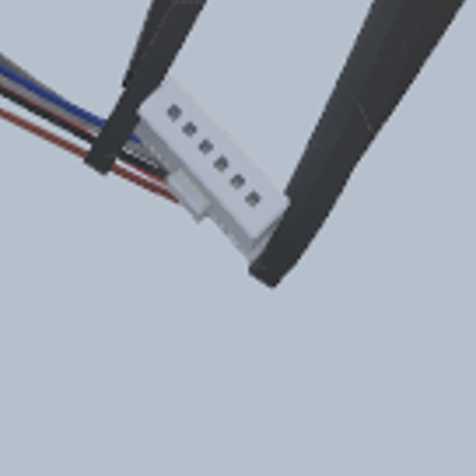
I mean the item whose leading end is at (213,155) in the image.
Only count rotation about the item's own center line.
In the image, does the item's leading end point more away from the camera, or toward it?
Toward
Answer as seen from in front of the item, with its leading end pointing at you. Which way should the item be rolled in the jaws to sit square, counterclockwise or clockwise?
Counterclockwise
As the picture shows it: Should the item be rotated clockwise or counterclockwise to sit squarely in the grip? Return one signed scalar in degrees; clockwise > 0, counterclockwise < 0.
-15
